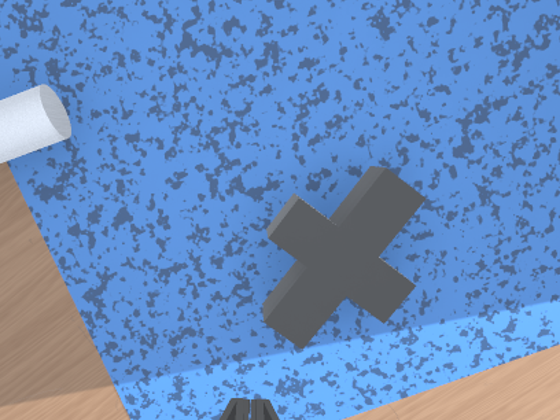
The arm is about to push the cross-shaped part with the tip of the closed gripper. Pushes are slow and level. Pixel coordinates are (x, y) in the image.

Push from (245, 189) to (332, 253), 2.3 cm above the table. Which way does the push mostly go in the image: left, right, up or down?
right

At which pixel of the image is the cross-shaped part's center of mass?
(337, 255)

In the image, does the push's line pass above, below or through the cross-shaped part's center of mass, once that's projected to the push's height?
Through it

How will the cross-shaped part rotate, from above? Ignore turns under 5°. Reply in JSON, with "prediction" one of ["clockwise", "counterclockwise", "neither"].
{"prediction": "neither"}
